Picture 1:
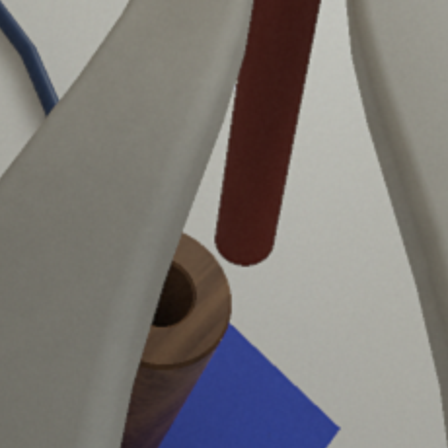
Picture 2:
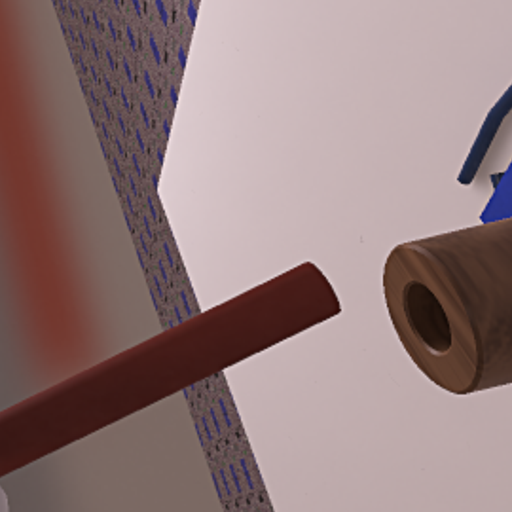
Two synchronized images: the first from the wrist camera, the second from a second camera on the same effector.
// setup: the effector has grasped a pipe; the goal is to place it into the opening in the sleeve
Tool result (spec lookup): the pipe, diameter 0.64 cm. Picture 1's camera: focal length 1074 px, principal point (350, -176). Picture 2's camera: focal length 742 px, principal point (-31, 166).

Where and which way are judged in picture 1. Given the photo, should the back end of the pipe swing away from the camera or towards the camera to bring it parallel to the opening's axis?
Away
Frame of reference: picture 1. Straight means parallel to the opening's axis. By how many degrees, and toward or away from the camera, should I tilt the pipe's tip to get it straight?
6 degrees, toward the camera.
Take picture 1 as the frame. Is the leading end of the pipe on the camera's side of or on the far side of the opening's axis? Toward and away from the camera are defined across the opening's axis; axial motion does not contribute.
Far side
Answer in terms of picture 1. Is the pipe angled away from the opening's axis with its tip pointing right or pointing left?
Right
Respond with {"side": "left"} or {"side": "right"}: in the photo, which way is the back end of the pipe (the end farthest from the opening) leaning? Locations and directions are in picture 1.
{"side": "left"}
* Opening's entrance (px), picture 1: (159, 291)
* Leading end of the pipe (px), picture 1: (244, 239)
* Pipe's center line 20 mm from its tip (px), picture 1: (265, 112)
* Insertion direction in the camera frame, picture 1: [-0.38, 0.78, 0.50]
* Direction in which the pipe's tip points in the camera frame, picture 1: [-0.16, 0.82, 0.55]
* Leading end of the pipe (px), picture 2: (322, 287)
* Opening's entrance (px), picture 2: (425, 318)
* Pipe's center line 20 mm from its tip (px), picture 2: (159, 366)
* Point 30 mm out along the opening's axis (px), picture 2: (162, 380)
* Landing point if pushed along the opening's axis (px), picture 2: (415, 265)
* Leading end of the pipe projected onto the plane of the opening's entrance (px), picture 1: (213, 295)
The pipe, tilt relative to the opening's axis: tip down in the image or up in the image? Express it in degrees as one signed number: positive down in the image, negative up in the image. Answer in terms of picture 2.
-12
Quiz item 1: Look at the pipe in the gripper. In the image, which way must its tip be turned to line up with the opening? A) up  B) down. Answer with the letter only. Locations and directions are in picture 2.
B
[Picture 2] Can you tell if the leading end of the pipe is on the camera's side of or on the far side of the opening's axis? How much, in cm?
0.22 cm to the camera's side
